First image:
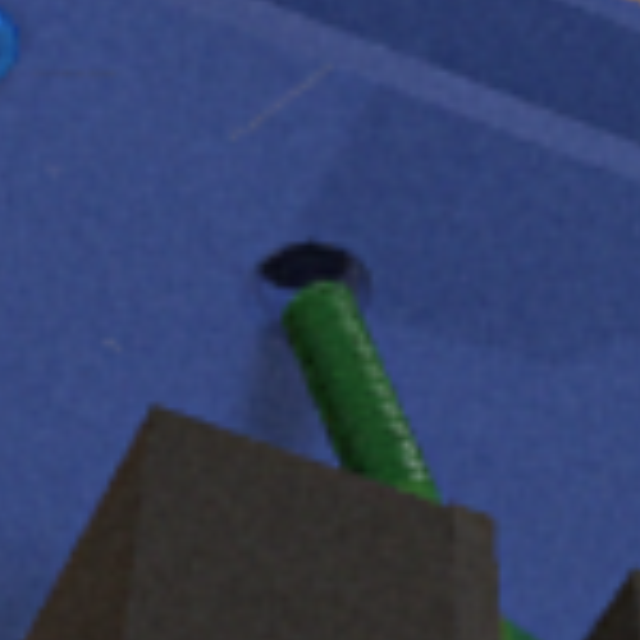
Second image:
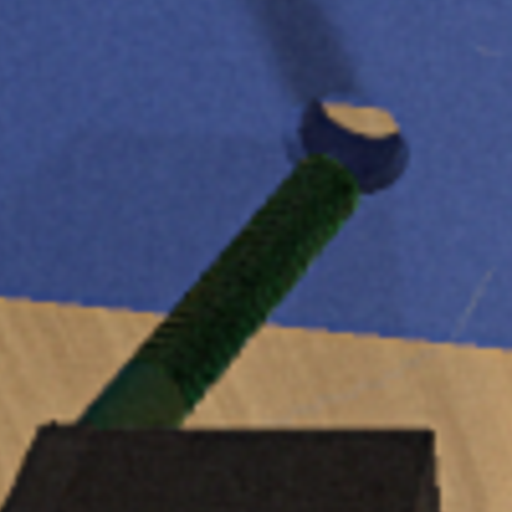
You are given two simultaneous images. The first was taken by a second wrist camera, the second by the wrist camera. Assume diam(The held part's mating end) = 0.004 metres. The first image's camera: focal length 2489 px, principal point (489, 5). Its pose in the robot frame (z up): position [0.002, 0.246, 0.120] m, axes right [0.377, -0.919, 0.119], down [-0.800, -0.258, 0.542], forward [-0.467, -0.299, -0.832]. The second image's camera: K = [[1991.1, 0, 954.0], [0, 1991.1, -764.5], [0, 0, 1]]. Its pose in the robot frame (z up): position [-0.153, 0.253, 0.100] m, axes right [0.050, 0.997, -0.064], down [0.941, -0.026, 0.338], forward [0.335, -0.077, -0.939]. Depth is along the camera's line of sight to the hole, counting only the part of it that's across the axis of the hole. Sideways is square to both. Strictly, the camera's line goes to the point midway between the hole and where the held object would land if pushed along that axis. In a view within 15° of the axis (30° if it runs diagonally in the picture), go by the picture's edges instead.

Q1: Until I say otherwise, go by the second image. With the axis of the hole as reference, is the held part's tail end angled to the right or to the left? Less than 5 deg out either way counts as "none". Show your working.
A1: Tip at (330, 182)
10 mm back along its center line: (202, 335)
If it were straight, that would be at (254, 348)
The difference has a component of 53.2 px to the left
At about 21.31 px/mm, that's 53.2 / 21.31 = 2.5 mm
Its tail end leans asin(2.5 / 10) = 14° that way, so its tip points to the right
So: left

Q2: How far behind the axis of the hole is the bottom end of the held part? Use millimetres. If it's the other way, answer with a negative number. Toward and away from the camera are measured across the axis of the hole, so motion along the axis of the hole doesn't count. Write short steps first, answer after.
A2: The second image: tip at (330, 182), hole at (345, 145)
The first image: tip at (317, 308), hole at (307, 293)
Let g be the gap along the axis, d the offset away from the second image's camera, and s the offset to the right in the second image
s ≈ 0.1 mm
In the second image it looks 1.8 mm out along the axis: 0.74 g + 0.67 d = 1.8
In the first image it looks 0.8 mm out along the axis: 0.64 g - 0.48 d - 0.61 s = 0.8
Solving: g = 1.8 mm, d = 0.7 mm
So: 0.7
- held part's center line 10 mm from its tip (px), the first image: (378, 454)
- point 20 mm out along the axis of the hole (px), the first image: (333, 576)
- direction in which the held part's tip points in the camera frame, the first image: [-0.34, -0.62, 0.71]
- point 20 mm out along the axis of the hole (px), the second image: (182, 500)
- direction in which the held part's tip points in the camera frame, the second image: [0.33, -0.30, 0.90]
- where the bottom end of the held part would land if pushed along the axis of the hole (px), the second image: (343, 154)
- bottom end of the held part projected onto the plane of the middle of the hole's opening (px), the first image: (314, 285)
